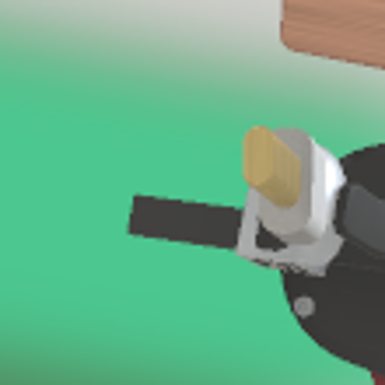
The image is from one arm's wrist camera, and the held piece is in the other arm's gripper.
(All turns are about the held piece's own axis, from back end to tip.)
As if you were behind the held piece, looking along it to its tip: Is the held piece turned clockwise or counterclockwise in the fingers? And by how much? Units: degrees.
Clockwise, 10°
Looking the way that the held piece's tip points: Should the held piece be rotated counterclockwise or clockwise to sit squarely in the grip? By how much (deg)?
Counterclockwise, 10°
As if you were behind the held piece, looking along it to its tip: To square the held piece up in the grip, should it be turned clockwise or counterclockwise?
Counterclockwise
